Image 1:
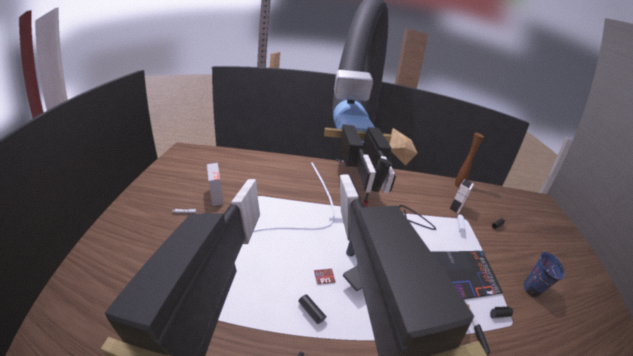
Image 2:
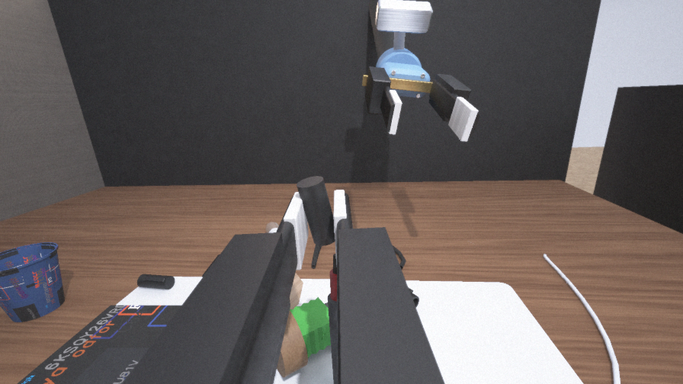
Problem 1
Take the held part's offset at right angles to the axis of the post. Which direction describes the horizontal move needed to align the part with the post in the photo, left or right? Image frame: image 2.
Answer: Right

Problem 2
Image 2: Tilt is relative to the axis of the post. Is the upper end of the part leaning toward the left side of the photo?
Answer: Yes

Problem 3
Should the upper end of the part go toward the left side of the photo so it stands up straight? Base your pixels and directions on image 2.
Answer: No

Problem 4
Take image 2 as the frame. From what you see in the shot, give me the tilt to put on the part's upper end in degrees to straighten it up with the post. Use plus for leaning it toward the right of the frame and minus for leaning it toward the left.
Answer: 10°

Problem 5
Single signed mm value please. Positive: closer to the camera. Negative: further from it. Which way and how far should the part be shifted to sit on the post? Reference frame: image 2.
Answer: 3

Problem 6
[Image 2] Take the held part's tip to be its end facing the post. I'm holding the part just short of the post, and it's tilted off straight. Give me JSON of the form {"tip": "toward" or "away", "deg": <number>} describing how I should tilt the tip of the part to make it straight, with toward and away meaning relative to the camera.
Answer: {"tip": "toward", "deg": 5}

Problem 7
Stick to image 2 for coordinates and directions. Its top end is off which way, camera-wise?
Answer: Toward the camera.

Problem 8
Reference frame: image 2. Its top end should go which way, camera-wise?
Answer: Away from the camera.
